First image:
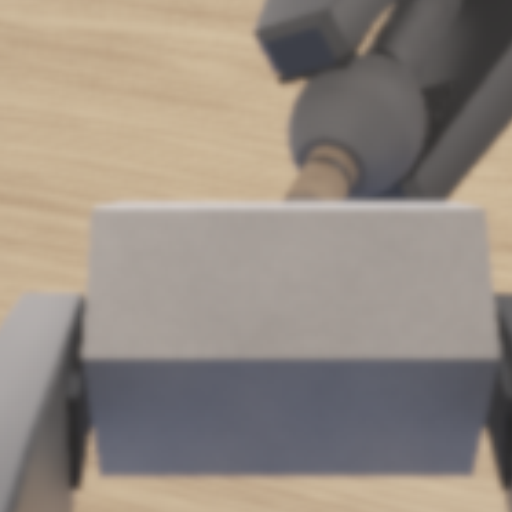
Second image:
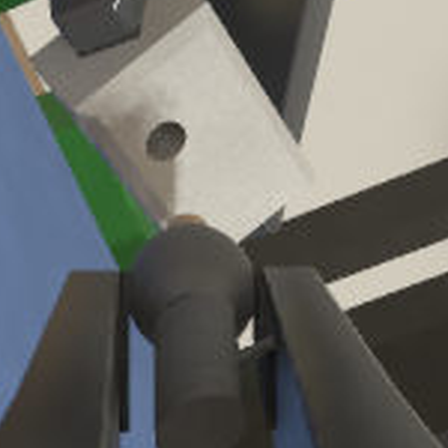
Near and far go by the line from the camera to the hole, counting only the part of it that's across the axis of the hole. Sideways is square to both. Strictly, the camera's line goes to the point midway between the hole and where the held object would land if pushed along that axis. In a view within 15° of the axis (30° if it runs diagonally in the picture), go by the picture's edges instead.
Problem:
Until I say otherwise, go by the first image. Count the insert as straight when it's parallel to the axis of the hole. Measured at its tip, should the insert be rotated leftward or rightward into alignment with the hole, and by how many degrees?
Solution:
Rightward, 20°

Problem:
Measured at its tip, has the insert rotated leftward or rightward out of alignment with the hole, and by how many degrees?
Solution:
Leftward, 20°

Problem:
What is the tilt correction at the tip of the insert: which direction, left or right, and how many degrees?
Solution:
Right, 20°

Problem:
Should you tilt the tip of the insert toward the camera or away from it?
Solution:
away

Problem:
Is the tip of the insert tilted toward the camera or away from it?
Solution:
toward

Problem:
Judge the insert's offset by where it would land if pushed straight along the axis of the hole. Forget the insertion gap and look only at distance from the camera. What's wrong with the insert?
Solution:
Too far from the camera.

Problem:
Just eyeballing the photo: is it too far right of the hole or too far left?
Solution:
It's too far left.
